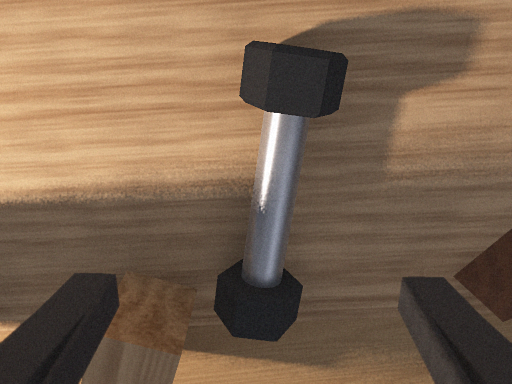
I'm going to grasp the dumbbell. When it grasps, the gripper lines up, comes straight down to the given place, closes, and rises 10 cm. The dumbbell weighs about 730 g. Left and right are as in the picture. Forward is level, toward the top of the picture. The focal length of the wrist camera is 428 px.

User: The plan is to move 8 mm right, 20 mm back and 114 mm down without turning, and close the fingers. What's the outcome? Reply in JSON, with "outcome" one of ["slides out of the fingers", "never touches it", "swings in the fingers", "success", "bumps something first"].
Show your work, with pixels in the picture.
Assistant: Open fingertips: (202, 203) and (344, 205)
Their height above the table: 30 mm
Way in: clear.
The fingers overlap it by 5 mm from their tips.
They meet a corner or a slope.
That's too steep for friction to hold.
Answer: {"outcome": "slides out of the fingers"}
